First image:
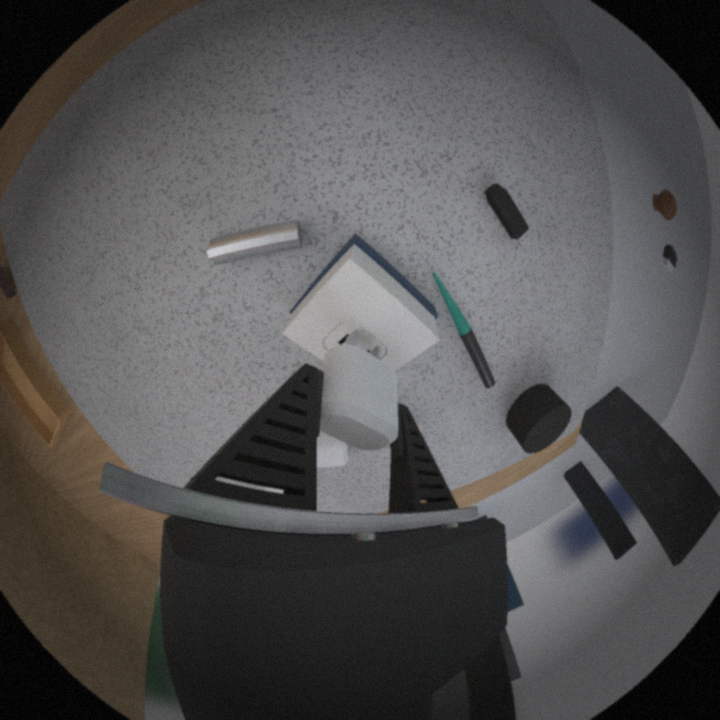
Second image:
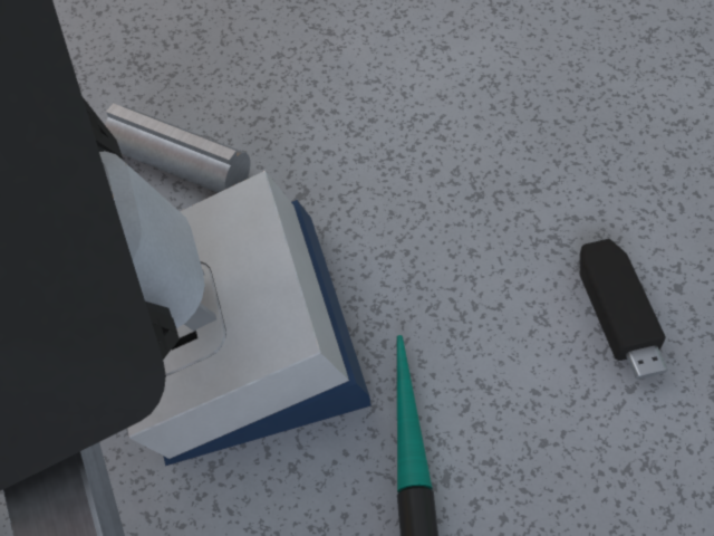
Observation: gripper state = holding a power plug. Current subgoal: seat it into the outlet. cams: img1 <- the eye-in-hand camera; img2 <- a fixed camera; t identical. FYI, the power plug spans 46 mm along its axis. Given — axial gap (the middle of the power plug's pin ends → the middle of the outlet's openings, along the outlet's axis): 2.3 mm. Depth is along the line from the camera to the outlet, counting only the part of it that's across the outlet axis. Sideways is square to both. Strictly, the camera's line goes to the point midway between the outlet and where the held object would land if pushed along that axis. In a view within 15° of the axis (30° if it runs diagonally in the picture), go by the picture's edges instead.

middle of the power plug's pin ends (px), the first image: (363, 341)
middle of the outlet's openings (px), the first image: (354, 347)
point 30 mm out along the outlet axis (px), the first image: (347, 397)
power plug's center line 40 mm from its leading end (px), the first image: (355, 418)
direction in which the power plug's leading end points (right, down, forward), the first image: [0.08, -0.69, 0.72]
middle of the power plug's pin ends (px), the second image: (199, 300)
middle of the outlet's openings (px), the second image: (179, 317)
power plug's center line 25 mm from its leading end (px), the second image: (142, 256)
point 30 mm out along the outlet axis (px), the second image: (109, 263)
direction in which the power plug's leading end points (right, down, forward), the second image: [0.35, 0.40, 0.85]
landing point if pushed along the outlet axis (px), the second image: (203, 304)
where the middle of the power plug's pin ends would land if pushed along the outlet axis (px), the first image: (364, 338)
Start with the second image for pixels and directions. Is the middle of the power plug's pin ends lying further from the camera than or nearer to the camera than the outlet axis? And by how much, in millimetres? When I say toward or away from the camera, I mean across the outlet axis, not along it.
nearer, 3 mm
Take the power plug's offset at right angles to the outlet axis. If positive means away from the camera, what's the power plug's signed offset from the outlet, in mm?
-3 mm
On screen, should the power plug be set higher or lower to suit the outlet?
lower
